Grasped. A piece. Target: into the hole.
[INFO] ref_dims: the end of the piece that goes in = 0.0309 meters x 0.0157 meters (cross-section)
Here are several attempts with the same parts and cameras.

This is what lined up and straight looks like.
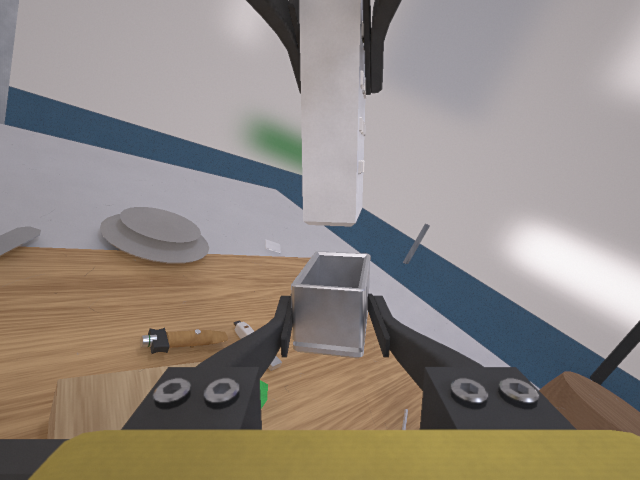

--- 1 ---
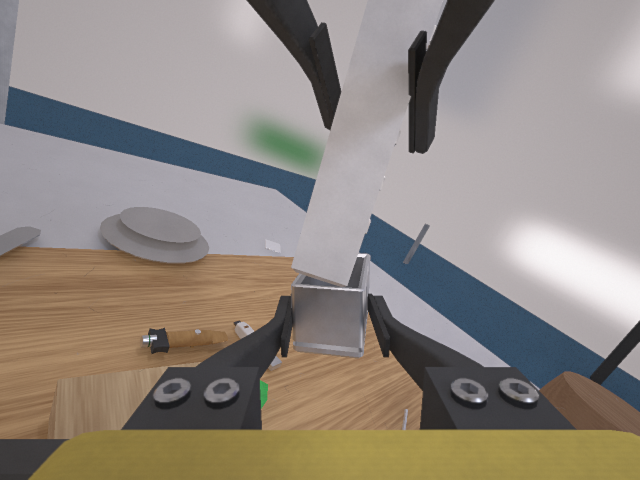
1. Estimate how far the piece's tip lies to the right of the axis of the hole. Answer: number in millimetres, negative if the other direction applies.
-3.7
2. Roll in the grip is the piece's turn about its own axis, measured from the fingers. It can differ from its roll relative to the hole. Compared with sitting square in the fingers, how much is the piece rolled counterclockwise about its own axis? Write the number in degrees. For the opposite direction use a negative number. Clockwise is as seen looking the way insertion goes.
21.3
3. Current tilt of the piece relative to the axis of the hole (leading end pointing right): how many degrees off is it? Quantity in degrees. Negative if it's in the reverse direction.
-16.6
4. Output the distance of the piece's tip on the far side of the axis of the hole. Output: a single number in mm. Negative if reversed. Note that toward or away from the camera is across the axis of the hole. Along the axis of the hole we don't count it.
-13.2
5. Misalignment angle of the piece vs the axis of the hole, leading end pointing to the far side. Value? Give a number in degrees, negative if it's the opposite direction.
-1.1
